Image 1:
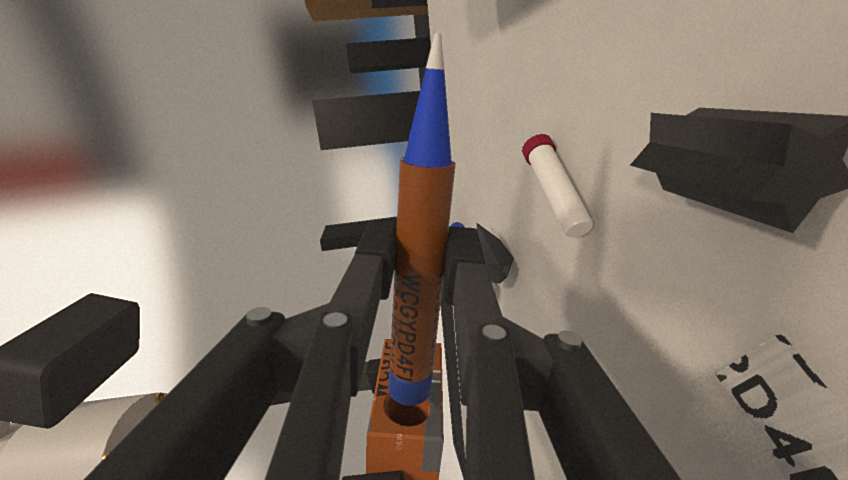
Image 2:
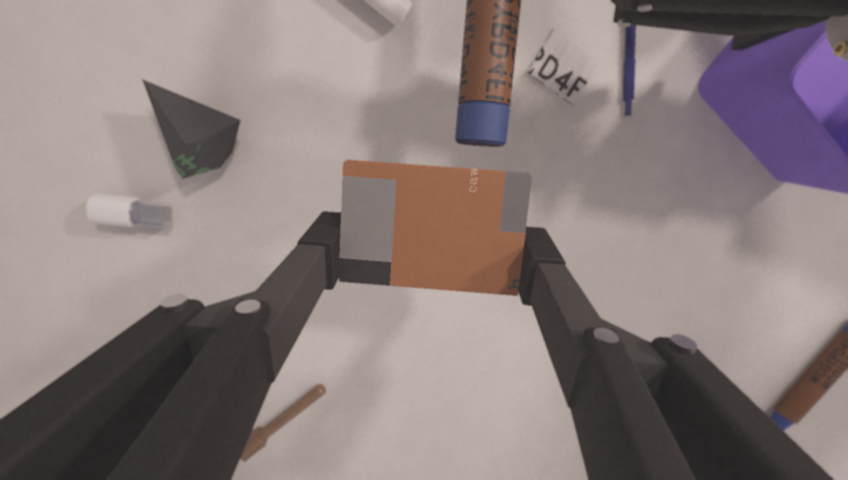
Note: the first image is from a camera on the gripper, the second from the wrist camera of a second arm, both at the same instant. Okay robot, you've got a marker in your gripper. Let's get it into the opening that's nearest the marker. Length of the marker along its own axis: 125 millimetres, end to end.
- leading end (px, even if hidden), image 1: [409, 390]
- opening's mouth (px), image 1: [408, 405]
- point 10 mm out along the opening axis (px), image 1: [410, 386]
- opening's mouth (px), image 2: [477, 169]
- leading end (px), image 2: [480, 144]
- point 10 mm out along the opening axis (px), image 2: [480, 138]
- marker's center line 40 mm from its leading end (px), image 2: [492, 12]
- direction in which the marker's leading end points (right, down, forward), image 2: [-0.07, 0.98, 0.18]
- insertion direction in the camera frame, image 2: [-0.07, 0.98, 0.18]
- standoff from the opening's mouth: 8.0 mm
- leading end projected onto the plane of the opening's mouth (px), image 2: [477, 169]
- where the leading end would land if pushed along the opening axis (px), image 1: [408, 405]
